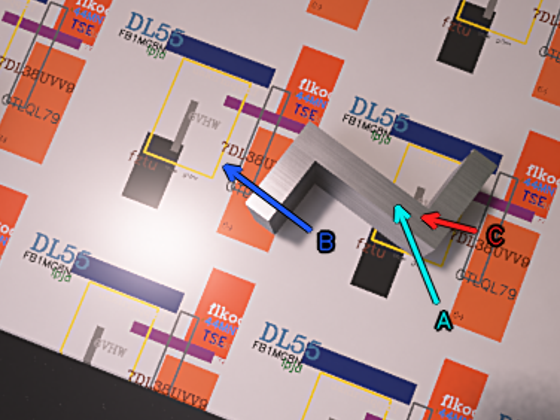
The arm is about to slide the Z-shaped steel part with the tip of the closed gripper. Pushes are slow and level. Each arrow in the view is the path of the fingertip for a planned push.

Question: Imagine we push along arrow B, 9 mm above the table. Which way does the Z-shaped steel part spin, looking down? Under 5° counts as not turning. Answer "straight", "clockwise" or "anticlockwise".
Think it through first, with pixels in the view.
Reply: The push goes from (309, 229) to (226, 167).
In the view, it goes mostly left.
The center of mass is at (367, 195). Projected to the push's height, it's at (365, 199).
The push's line passes below the center of mass.
Pushing left, below the center of mass, turns it clockwise.
Answer: clockwise
